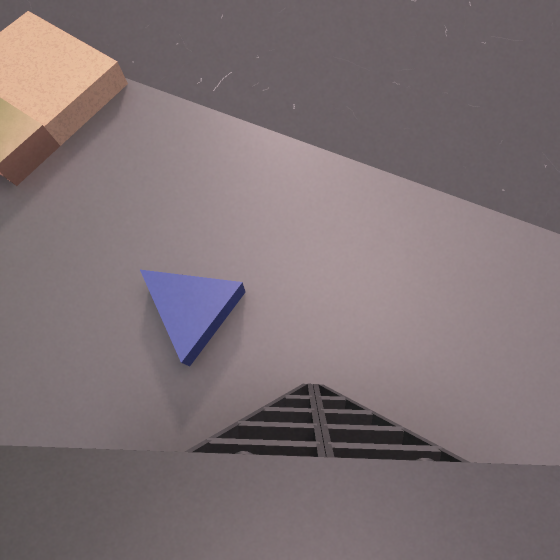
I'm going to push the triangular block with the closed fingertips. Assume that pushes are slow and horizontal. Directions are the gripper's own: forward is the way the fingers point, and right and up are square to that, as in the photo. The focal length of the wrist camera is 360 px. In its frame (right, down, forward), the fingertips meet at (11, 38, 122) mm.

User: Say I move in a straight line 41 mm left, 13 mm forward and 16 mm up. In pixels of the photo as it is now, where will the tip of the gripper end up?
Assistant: (198, 327)

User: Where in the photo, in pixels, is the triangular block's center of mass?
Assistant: (191, 307)

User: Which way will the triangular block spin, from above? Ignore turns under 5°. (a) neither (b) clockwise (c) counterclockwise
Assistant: b
